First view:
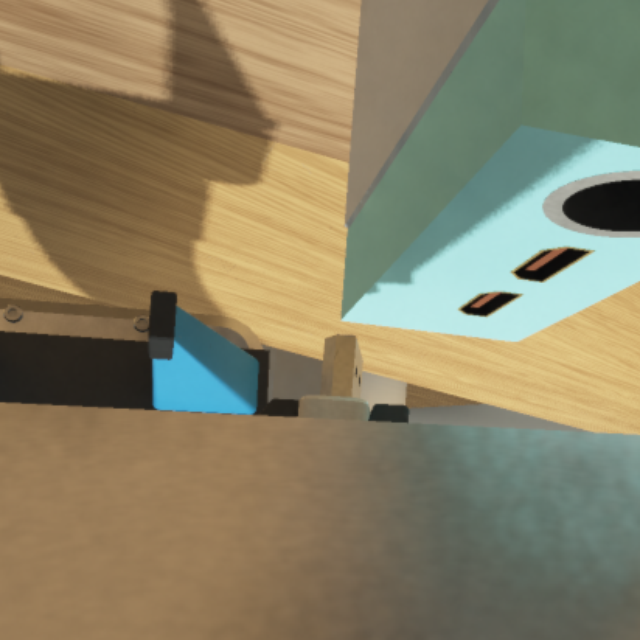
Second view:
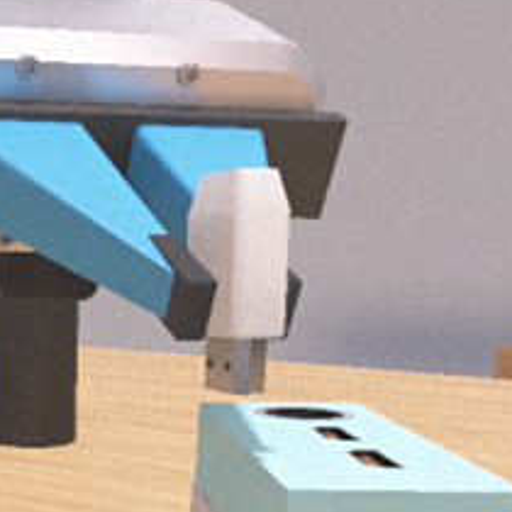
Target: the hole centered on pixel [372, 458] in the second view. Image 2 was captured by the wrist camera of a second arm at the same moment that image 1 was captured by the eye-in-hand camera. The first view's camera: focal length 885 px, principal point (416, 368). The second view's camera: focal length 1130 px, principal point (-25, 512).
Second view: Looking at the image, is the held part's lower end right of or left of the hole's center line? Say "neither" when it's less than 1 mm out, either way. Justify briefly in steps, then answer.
Leading end at (230, 391), hole at (372, 458)
Gap along the axis ≈ 10.0 mm
Pushed straight in, it lands at (226, 452)
Its miss has a component of 146.1 px left
Scale that way ≈ 6.45 px/mm
Offset = 146.1 / 6.45 = 22.7 mm
=> Left

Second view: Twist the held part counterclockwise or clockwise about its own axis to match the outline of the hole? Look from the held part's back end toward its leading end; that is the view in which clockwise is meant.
Clockwise

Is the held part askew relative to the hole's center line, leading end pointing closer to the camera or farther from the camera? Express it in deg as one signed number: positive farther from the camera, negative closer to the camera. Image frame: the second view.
-2

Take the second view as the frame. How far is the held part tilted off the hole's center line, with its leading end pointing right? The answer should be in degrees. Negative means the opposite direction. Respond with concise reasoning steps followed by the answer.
Leading end at (230, 391)
30 mm back along its center line: (237, 198)
If it were straight, that would be at (242, 197)
The difference has a component of 4.8 px left
At about 6.61 px/mm, that's 4.8 / 6.61 = 0.7 mm
Its back end leans asin(0.7 / 30) = 1° that way, so its leading end points right
=> +1

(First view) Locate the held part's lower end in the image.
(344, 346)

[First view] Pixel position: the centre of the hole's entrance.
(486, 303)

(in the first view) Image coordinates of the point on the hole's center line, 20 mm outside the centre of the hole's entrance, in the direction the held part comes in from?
(480, 431)

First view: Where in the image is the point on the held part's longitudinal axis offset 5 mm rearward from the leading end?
(341, 380)

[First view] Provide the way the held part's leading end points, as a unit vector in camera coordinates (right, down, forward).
[0.06, -0.97, 0.22]

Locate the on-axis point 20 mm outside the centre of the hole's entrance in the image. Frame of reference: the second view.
(384, 332)

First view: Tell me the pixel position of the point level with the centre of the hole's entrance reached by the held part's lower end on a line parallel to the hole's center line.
(349, 279)

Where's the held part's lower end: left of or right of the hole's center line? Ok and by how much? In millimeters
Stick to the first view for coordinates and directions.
Left, 20.8 mm

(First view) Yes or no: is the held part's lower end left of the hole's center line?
Yes
